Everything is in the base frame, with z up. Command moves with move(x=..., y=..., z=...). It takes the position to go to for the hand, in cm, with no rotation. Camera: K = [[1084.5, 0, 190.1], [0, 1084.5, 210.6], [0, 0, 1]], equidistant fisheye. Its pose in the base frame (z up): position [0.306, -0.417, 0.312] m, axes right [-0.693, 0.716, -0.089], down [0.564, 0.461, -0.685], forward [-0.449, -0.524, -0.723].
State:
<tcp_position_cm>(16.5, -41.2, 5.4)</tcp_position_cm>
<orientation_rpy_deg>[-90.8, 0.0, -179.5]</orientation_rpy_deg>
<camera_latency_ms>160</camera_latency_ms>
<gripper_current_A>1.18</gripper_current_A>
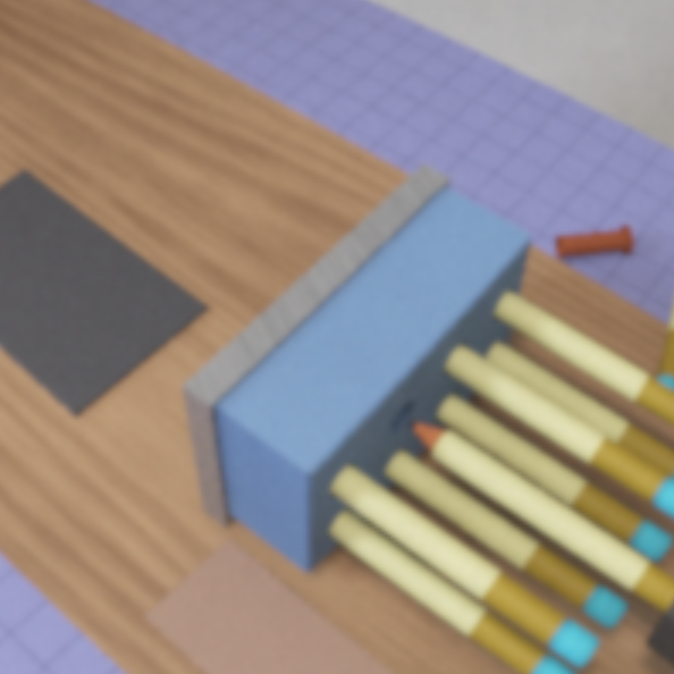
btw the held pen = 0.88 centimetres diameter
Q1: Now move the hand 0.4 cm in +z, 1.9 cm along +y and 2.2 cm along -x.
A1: move(x=14.3, y=-39.3, z=5.8)
